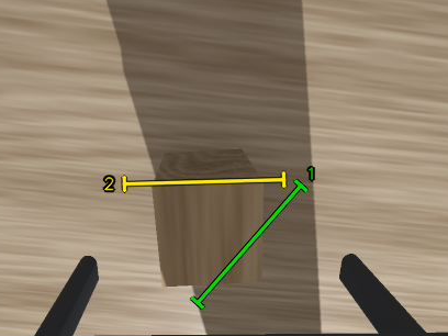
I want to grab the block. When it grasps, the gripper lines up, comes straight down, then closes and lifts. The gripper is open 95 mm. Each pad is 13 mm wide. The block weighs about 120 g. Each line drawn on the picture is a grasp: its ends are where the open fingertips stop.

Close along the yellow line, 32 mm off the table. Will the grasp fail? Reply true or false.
false
